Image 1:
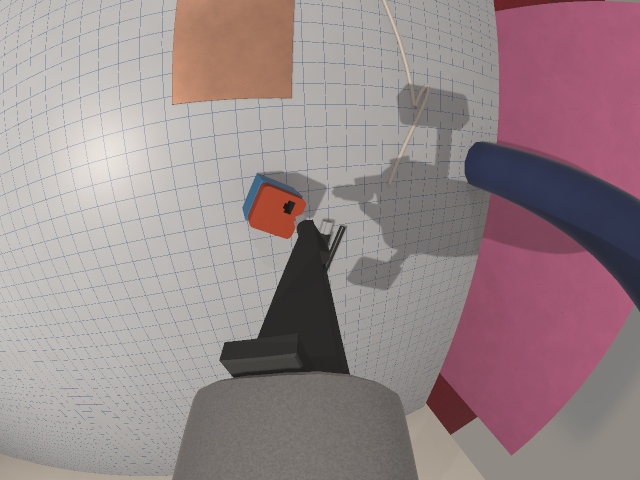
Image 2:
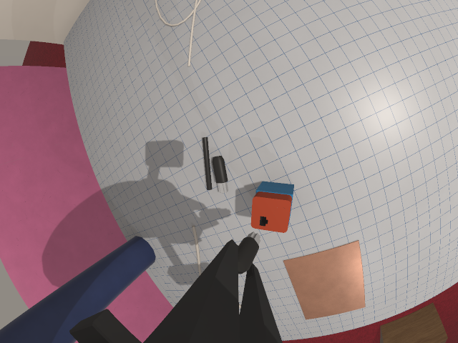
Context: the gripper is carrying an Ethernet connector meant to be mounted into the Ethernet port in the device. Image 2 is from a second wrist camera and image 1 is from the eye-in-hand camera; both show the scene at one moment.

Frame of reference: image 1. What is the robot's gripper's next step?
Tilt the Ethernet connector's rear end 5 degrees up in the image, pivoting on its tip. Twist it 42 degrees clockwise, as seen from its rear end. Move the Ethernet connector 1 mm left and 1 mm up in the image. Then guide it straight in.
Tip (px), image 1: (301, 221)
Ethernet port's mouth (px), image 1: (289, 207)
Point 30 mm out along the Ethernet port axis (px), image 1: (298, 218)
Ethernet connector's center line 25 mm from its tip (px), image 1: (309, 236)
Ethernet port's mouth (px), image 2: (262, 221)
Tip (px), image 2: (254, 237)
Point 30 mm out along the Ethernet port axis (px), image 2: (256, 234)
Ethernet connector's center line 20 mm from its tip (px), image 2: (249, 247)
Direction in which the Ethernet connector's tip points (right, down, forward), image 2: [0.36, -0.14, 0.92]
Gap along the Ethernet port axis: 36 mm
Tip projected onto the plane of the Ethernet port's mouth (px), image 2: (262, 220)
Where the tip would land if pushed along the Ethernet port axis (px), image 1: (290, 208)

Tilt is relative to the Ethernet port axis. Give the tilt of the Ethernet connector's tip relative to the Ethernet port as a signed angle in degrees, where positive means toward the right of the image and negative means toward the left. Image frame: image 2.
+2°

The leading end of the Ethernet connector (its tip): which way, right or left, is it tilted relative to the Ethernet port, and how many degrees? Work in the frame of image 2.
Right, 2°
